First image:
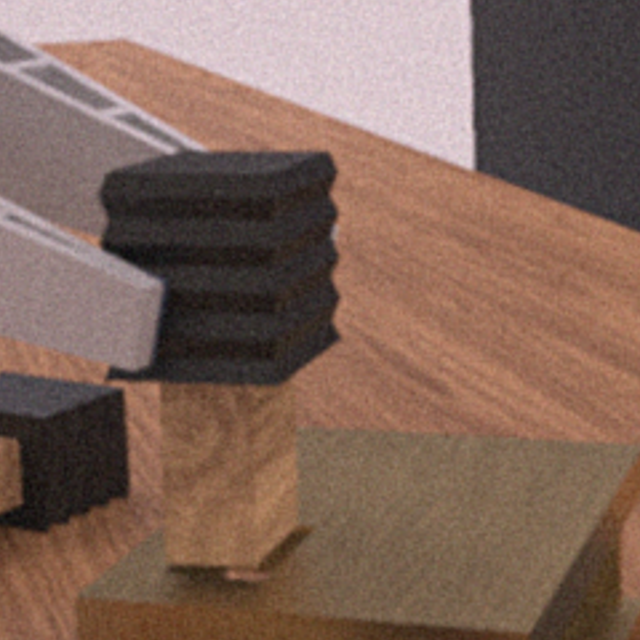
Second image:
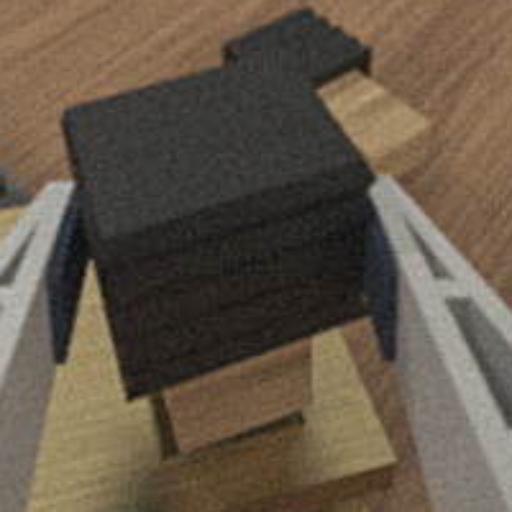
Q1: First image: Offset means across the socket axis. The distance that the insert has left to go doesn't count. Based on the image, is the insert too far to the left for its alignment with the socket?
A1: Yes
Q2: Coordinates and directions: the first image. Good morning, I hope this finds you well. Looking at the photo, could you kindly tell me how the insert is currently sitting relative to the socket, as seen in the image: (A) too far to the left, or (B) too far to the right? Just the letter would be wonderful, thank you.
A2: A
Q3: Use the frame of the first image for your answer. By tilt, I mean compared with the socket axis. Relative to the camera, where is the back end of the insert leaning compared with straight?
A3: Away from the camera
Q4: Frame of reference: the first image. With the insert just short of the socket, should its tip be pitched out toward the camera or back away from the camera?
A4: Back away from the camera
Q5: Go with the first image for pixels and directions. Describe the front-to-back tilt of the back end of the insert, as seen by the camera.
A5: Leaning away from the camera
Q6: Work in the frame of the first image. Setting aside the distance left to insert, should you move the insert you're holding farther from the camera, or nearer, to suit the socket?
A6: Farther
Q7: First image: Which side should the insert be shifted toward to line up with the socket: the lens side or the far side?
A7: the far side
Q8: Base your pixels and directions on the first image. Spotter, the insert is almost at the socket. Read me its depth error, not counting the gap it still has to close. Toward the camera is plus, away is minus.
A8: +1.5 mm
